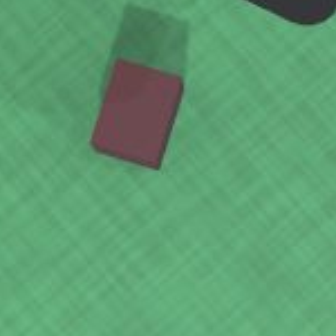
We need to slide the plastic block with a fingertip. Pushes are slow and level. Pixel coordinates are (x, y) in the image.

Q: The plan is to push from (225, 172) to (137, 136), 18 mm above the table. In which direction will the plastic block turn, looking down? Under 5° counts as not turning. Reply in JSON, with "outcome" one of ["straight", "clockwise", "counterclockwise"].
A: {"outcome": "clockwise"}
